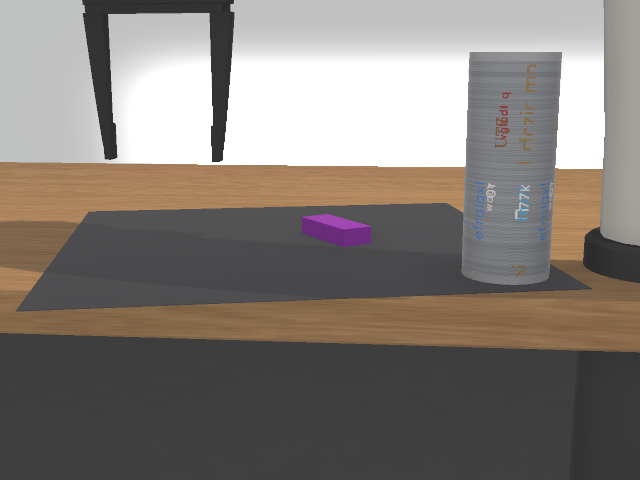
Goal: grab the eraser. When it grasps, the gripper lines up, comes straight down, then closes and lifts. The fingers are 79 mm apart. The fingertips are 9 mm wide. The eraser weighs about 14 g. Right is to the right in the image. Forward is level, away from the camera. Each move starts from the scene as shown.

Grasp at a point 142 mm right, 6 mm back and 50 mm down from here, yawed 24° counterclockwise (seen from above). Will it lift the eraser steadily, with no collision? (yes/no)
yes

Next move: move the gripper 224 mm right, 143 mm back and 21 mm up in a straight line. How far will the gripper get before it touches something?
About 190 mm

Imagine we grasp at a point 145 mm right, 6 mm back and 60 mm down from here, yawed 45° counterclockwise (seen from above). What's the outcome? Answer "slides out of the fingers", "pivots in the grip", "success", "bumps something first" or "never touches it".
bumps something first

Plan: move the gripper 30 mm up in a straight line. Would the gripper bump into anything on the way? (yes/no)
no

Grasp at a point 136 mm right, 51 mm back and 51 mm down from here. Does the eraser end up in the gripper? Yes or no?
No

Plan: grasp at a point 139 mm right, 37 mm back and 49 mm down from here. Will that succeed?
Yes.

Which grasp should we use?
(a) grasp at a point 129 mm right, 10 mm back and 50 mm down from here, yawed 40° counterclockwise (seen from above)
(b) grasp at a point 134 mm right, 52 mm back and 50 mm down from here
(a)

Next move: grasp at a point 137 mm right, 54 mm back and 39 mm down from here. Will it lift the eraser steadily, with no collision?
No

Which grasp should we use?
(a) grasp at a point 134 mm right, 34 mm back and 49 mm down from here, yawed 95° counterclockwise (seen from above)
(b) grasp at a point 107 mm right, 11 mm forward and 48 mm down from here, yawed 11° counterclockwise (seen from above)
(a)

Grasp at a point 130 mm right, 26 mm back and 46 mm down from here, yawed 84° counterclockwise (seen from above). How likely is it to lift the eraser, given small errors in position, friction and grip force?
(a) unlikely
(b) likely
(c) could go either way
b
